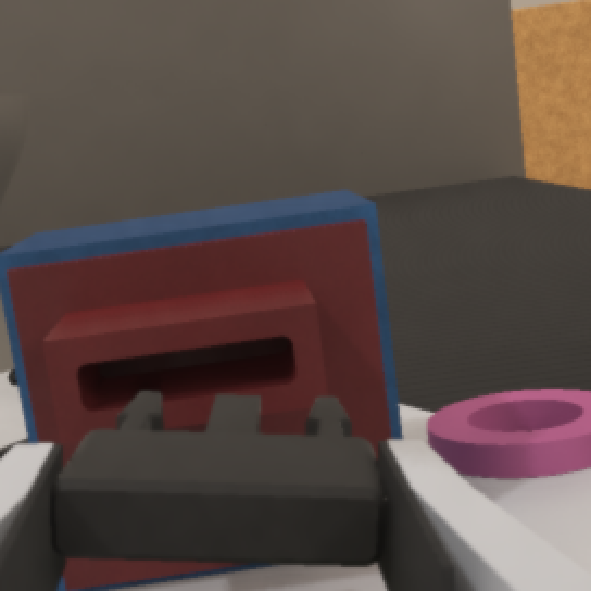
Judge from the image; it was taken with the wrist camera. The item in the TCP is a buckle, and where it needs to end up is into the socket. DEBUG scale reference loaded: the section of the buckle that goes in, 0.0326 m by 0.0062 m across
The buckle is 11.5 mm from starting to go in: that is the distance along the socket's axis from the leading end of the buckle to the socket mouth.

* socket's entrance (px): [187, 373]
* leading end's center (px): [238, 414]
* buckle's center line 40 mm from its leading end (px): [220, 504]
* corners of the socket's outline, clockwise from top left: [75, 365], [291, 334], [298, 382], [83, 413]
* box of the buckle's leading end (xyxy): [139, 391, 337, 437]
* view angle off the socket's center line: 12 degrees
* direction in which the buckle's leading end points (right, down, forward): [0.02, -0.22, 0.98]
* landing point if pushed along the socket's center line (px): [237, 396]
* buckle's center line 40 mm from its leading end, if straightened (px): [243, 500]
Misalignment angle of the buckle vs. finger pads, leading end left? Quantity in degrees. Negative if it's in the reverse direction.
-4
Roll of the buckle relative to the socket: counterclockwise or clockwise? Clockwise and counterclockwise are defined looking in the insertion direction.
clockwise
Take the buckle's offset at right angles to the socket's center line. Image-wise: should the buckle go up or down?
Up
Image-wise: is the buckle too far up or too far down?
Too far down
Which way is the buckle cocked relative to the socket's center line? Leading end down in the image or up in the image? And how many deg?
up, 1 degree
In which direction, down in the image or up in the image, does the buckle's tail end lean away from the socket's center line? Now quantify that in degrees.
down, 1 degree
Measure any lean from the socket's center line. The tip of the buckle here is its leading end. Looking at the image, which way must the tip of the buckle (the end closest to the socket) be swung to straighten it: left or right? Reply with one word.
left
